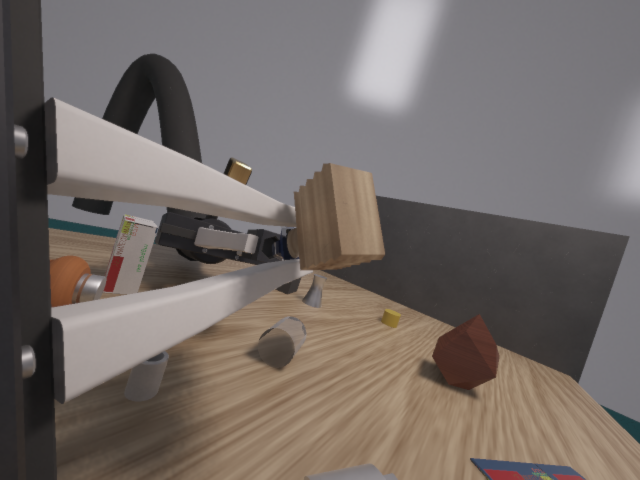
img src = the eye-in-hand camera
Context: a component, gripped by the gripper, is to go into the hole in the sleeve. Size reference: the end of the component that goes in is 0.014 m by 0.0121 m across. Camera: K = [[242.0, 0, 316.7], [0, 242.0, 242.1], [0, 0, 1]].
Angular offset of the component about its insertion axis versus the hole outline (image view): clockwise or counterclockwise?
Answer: counterclockwise

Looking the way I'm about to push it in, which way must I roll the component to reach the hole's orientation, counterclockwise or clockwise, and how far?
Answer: Clockwise, 12°.

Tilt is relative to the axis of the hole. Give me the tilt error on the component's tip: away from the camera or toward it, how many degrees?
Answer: Away from the camera, 8°

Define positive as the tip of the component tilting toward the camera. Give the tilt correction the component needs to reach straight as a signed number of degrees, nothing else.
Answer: 8

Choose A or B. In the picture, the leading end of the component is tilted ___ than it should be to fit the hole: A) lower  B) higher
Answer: A

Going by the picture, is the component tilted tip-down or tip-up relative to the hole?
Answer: tip-down

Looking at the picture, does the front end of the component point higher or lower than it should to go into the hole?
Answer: lower

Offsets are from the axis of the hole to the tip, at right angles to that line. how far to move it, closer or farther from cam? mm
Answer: farther, 5.6 mm

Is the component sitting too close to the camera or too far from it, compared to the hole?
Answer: Too close
